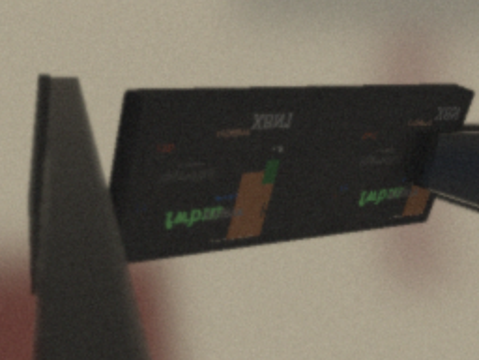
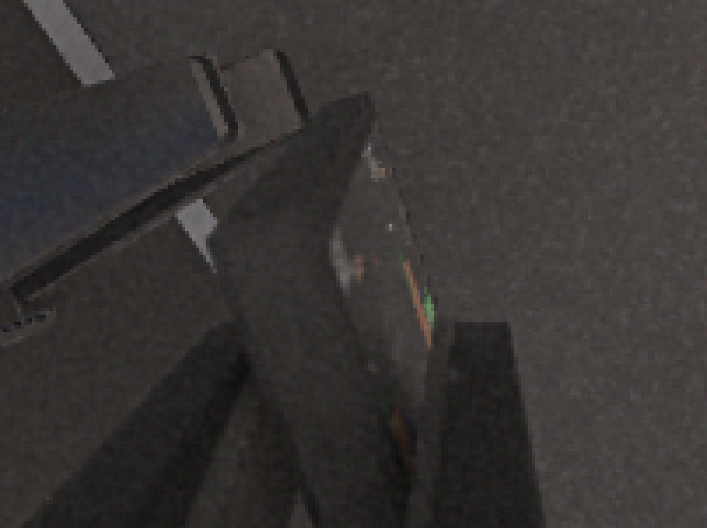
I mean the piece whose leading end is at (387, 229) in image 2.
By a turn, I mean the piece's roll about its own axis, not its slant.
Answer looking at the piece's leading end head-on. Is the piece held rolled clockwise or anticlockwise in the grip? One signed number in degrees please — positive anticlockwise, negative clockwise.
-16
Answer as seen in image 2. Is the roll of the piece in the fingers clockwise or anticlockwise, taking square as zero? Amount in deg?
anticlockwise, 16 degrees
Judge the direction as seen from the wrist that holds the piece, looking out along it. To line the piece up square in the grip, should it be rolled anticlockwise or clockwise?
clockwise
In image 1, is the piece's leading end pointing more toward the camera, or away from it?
toward
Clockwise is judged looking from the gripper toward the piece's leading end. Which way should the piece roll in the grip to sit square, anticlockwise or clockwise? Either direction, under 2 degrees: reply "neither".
clockwise
